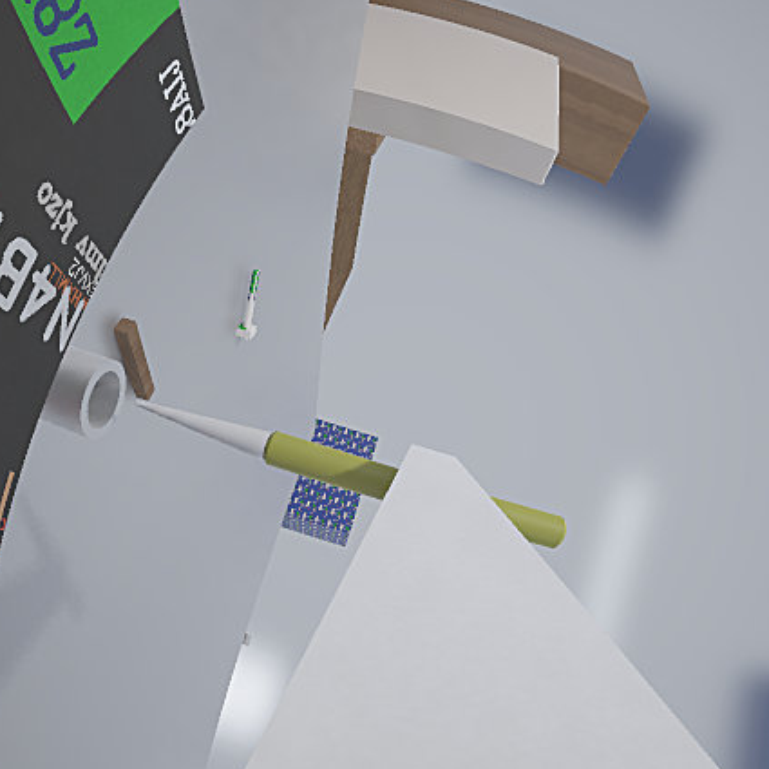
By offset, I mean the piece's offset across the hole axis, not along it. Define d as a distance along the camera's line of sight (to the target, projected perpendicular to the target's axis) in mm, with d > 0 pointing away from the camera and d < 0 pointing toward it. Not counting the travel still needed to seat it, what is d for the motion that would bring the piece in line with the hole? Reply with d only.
-1.5

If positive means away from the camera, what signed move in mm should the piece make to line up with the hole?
-1.5 mm

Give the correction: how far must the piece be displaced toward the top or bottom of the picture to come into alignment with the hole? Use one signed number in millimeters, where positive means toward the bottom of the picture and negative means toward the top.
+2.0 mm
